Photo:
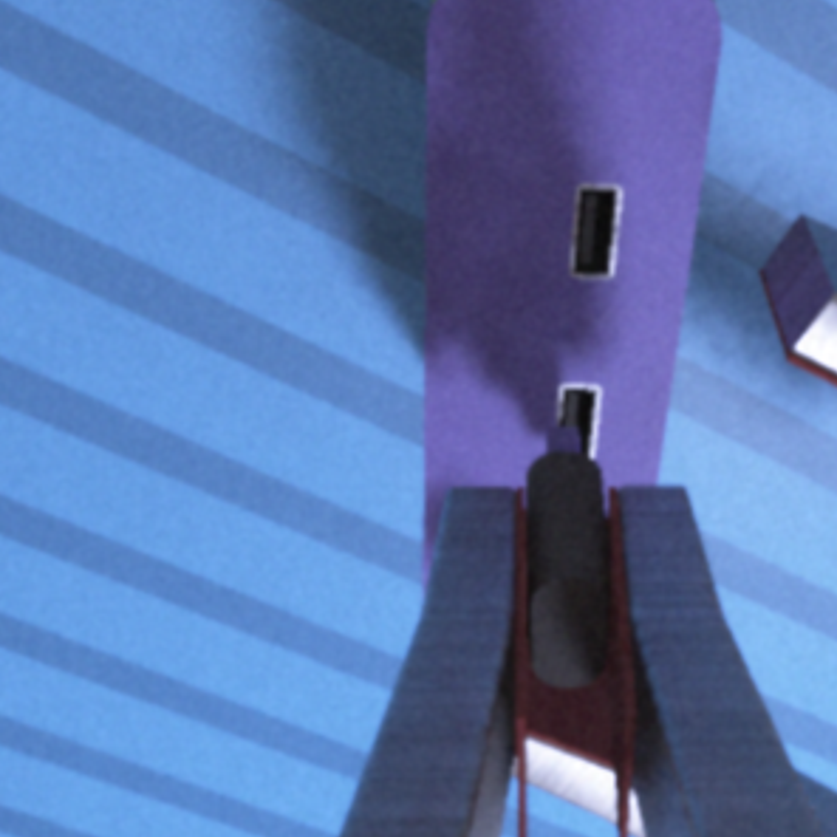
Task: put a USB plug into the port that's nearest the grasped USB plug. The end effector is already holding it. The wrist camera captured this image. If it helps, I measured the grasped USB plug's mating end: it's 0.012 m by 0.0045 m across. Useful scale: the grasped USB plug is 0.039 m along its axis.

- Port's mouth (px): (577, 423)
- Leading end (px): (561, 462)
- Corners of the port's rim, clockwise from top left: (563, 386), (597, 388), (590, 459), (557, 457)
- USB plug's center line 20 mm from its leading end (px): (565, 543)
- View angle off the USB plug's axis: 31.5 deg
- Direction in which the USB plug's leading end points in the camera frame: [0.02, -0.57, 0.82]
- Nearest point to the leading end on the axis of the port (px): (578, 451)
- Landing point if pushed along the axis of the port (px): (560, 434)
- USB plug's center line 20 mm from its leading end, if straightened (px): (565, 555)

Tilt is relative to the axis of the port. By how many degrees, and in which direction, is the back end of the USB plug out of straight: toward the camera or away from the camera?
5.3°, toward the camera

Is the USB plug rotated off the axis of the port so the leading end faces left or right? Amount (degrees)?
0.3 deg left

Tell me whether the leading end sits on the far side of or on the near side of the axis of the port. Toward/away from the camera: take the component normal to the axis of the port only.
Far side

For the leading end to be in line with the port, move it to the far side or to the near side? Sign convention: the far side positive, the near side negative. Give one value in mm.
-1.7

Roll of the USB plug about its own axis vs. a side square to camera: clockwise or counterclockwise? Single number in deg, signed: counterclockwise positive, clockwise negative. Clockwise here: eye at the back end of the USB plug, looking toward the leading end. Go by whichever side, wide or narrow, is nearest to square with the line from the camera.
-2.4

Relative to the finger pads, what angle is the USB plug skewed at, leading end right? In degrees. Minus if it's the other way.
0.0
